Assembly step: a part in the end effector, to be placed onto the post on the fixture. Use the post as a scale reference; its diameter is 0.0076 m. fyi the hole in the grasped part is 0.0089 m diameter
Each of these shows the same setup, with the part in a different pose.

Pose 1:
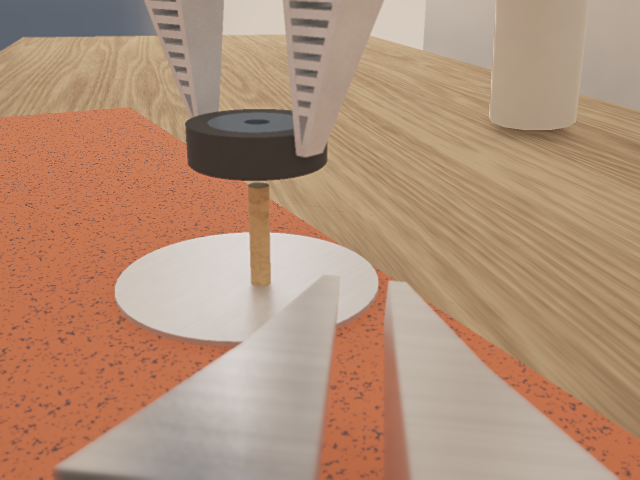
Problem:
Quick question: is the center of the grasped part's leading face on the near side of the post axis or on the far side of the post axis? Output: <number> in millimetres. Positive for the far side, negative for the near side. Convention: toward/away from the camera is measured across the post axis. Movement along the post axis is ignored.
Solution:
0

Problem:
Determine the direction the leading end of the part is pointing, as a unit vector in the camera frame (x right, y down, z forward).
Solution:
[-0.01, 0.93, 0.36]

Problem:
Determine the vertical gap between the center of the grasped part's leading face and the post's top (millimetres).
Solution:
8

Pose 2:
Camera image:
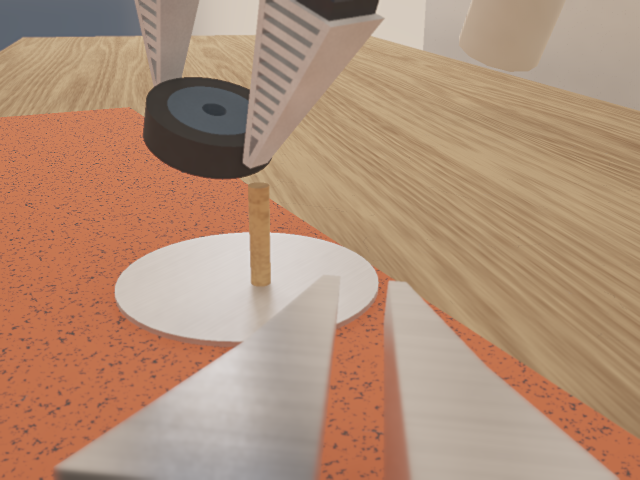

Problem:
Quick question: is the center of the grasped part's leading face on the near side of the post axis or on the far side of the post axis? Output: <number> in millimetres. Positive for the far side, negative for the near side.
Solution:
22

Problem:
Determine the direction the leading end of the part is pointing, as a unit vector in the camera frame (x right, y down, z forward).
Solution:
[-0.24, 0.76, 0.60]

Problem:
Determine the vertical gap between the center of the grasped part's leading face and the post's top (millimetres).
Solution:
11

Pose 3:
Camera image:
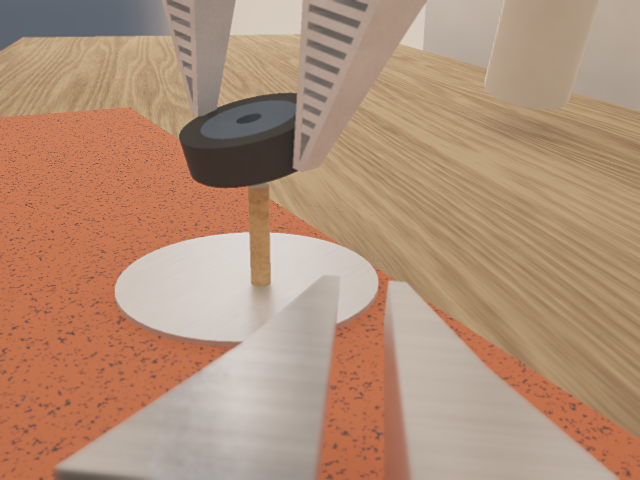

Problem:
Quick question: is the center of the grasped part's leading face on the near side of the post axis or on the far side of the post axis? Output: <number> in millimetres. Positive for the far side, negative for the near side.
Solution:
-2

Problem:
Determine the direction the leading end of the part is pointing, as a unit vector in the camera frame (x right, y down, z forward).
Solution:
[0.20, 0.86, 0.48]

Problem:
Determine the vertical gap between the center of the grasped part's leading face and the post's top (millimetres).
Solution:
11

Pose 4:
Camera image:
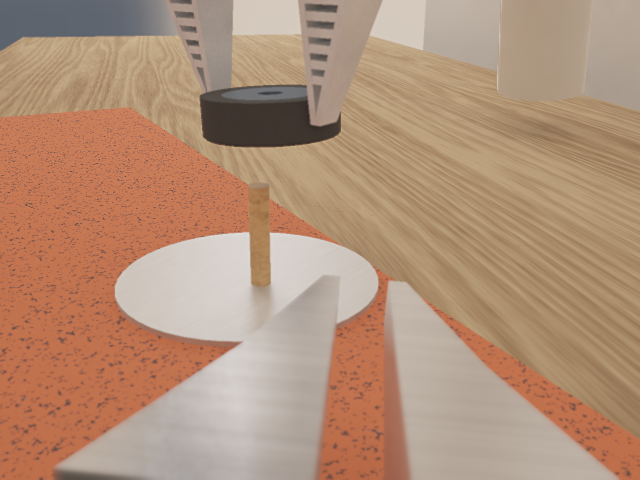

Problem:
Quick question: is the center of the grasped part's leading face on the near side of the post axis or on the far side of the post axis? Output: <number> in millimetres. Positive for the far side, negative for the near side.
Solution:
5

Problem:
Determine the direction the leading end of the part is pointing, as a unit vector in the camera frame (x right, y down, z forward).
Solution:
[0.03, 0.94, 0.33]

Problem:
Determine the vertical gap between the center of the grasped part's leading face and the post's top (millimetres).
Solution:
17

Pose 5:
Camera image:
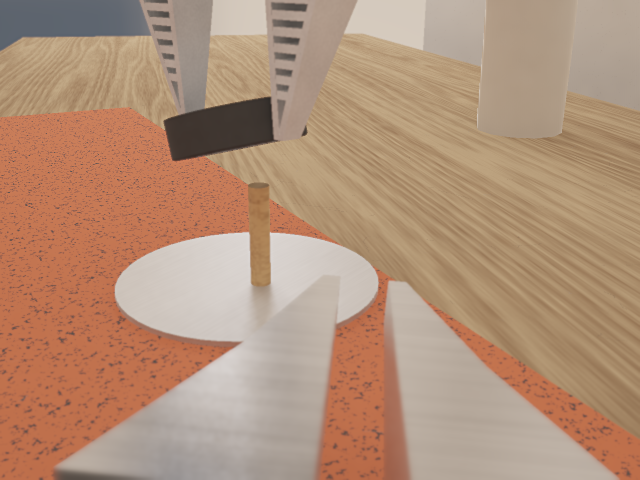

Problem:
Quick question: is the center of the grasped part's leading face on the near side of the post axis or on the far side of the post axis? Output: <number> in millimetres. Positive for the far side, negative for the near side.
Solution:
5

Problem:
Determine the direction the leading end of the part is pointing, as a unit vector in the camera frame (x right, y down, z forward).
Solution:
[0.19, 0.97, 0.14]

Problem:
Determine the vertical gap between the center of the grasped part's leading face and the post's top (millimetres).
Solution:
12

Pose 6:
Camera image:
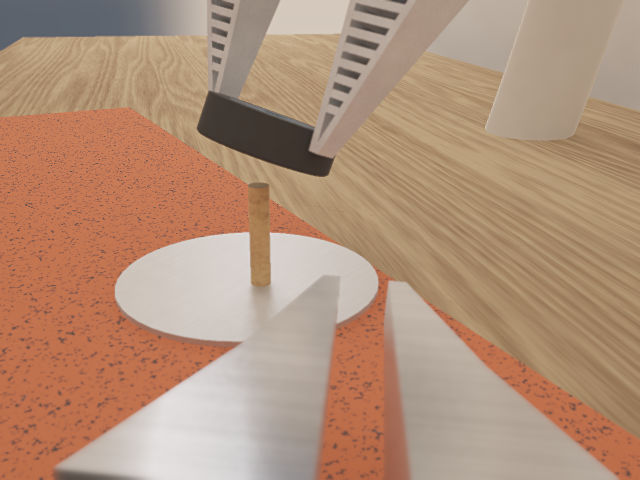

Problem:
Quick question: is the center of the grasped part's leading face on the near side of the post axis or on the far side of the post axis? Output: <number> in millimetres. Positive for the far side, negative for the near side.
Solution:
1

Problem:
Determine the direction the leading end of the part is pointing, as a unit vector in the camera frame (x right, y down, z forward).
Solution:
[-0.34, 0.92, 0.18]

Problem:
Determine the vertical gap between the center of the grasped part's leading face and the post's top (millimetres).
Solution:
11
